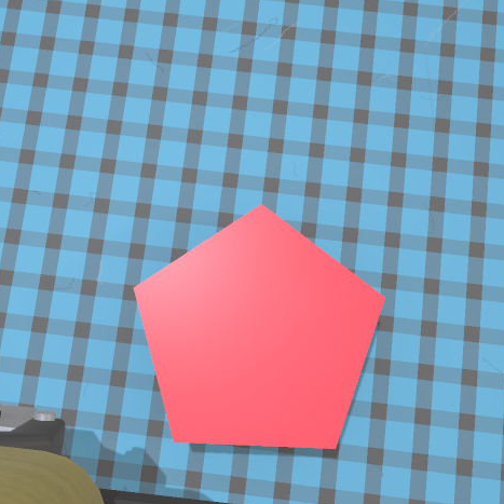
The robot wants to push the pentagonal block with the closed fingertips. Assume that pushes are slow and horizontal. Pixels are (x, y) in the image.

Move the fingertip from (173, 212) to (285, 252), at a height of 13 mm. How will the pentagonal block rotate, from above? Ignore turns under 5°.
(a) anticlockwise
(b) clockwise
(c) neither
b
